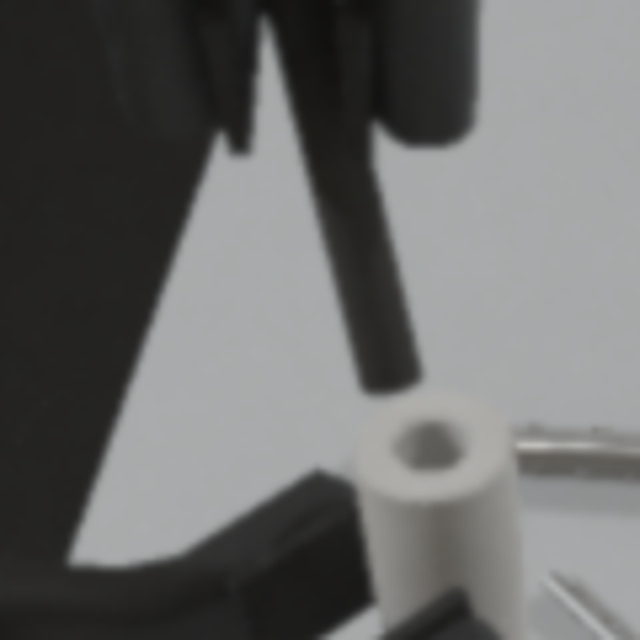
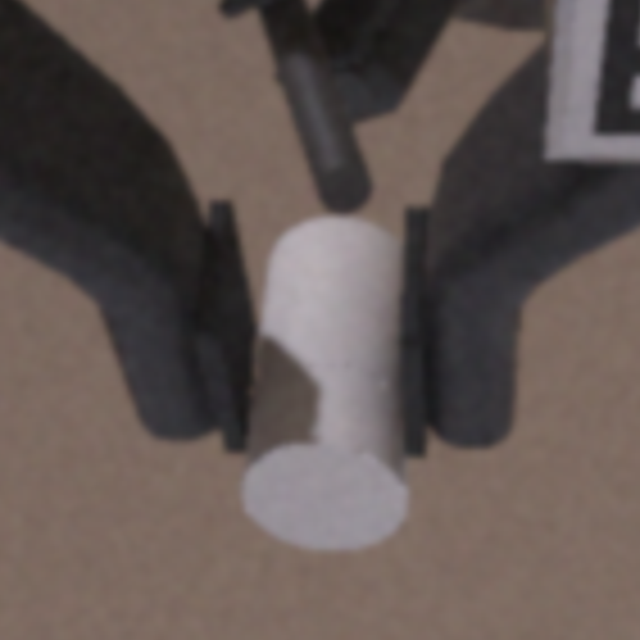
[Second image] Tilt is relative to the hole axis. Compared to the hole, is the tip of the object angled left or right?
Right.
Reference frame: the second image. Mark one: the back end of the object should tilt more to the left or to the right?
right
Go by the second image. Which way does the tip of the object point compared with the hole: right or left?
Right
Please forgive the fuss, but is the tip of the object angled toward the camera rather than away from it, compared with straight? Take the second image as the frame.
Yes
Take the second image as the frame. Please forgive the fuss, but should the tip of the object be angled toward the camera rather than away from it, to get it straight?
No
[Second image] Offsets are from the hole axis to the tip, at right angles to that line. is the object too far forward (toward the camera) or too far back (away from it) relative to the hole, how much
too far forward, 3.0 mm
